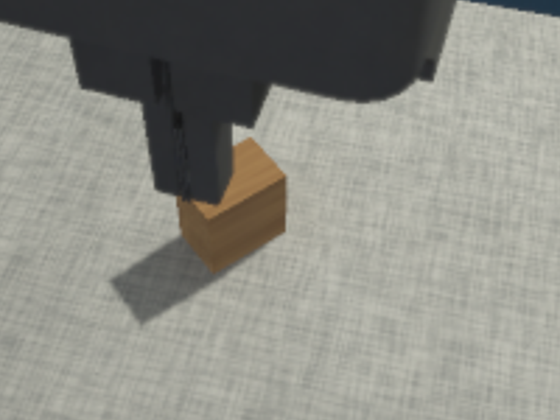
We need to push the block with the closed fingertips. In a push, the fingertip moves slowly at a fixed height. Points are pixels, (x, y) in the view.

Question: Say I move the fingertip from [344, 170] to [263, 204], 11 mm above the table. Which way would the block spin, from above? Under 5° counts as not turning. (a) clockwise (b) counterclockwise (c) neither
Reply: c
